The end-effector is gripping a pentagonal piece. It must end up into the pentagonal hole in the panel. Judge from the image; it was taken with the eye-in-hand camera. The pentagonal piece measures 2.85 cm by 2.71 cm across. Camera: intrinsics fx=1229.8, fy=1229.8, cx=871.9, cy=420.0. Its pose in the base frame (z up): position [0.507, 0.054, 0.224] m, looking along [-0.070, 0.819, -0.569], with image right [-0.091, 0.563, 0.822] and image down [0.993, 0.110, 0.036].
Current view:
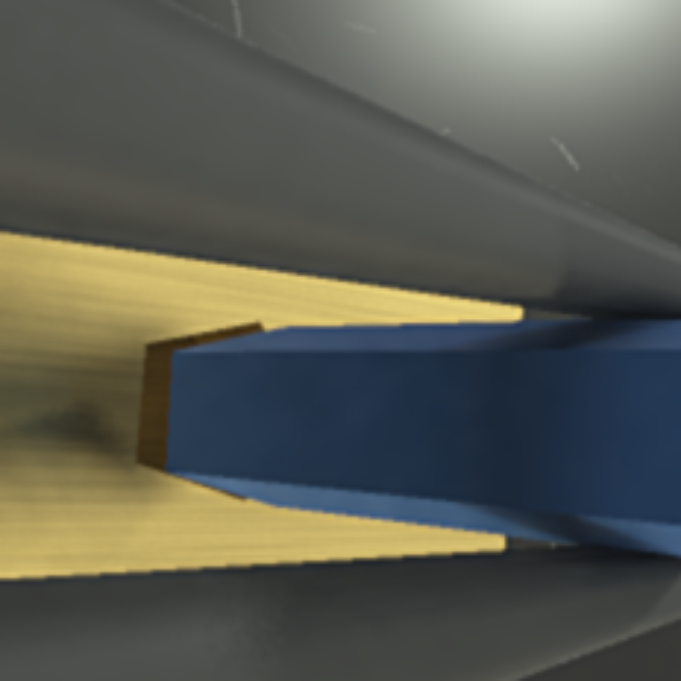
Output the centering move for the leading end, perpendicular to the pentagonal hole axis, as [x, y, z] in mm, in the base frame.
[-1.0, 4.5, 0.0]

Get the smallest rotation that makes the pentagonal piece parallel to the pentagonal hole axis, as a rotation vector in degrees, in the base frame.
[0, 0, 0]

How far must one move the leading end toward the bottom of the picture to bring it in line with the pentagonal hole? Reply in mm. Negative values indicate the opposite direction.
-0.7

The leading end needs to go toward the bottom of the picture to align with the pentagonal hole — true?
no

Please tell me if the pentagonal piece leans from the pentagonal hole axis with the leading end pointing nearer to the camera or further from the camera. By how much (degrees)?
0°

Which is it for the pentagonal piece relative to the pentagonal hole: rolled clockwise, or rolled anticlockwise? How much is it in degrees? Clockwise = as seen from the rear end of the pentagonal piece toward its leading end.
anticlockwise, 1°

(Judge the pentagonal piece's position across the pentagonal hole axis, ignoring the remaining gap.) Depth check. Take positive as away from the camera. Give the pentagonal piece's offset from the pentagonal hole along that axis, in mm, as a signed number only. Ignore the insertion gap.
-4.6

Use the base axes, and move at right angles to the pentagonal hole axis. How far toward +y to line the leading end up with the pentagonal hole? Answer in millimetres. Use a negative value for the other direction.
4.5

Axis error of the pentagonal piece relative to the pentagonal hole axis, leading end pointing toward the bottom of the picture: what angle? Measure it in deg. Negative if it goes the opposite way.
0
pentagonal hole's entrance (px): (223, 409)
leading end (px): (250, 415)
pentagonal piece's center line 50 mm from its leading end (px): (454, 425)
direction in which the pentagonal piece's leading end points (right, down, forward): [-0.82, -0.03, 0.57]
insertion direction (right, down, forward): [-0.82, -0.04, 0.57]
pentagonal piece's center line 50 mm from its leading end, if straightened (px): (453, 427)
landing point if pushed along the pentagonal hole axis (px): (195, 411)
